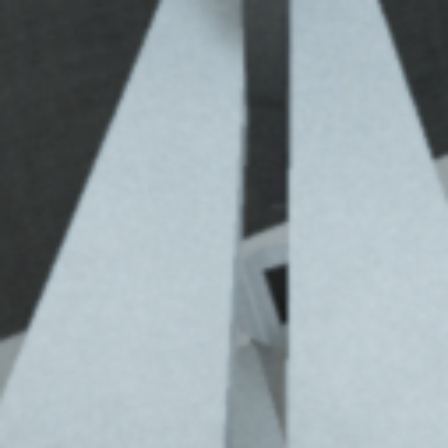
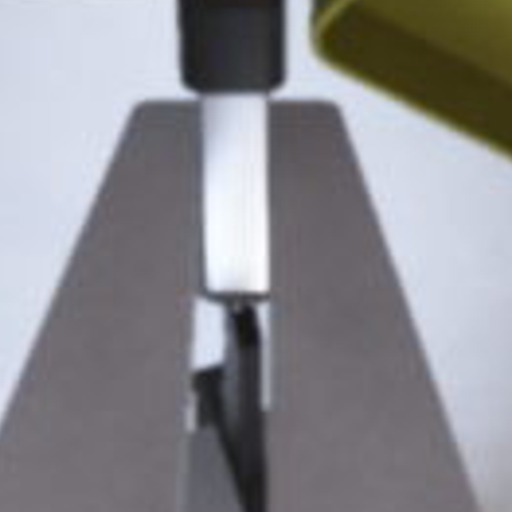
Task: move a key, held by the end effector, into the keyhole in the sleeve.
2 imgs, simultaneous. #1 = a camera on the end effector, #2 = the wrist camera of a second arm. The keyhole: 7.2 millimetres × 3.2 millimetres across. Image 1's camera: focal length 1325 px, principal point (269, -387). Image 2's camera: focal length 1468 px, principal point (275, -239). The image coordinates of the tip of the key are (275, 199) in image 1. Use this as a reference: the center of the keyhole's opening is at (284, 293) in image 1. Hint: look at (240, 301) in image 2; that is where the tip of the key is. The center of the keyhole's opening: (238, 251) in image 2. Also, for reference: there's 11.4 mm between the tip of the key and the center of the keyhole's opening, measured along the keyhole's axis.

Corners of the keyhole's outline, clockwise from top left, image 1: (261, 270), (288, 262), (308, 318), (280, 326)
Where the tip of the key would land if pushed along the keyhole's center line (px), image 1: (276, 270)
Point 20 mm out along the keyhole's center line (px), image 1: (282, 164)
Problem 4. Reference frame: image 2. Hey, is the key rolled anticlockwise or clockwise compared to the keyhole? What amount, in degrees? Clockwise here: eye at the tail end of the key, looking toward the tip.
Clockwise, 19°
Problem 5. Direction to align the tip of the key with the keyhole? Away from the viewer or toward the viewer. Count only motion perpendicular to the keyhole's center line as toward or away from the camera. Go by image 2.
Toward
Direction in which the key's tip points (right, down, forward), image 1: [0.01, 0.90, 0.44]
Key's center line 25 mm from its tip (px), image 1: (272, 25)
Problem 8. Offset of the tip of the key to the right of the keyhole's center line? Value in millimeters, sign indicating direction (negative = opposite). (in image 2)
0.1
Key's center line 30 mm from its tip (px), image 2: (243, 474)
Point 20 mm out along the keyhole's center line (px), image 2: (241, 380)
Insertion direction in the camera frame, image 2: [0.00, -0.85, -0.53]
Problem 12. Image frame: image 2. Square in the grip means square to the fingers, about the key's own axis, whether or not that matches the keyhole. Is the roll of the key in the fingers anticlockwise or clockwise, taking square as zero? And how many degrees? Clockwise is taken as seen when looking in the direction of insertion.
Clockwise, 1°
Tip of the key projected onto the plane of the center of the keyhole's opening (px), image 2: (239, 226)
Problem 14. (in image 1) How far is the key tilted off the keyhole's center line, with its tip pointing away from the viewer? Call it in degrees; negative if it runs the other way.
0
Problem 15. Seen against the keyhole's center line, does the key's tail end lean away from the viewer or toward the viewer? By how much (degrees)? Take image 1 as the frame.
0°
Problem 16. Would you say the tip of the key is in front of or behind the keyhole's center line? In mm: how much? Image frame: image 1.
Behind, 2.9 mm
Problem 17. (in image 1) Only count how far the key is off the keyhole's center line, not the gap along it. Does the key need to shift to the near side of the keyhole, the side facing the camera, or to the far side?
near
